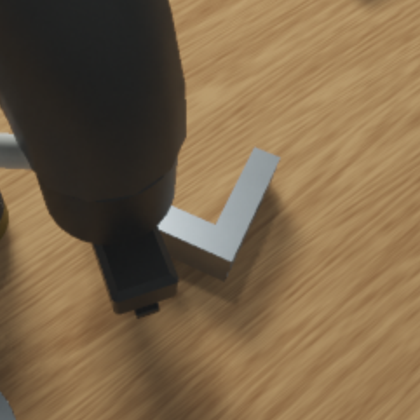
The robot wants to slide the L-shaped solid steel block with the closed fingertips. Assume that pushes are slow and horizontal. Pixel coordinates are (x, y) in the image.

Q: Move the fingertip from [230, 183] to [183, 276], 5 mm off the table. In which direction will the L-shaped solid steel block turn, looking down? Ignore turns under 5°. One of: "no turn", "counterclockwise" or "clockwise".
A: no turn
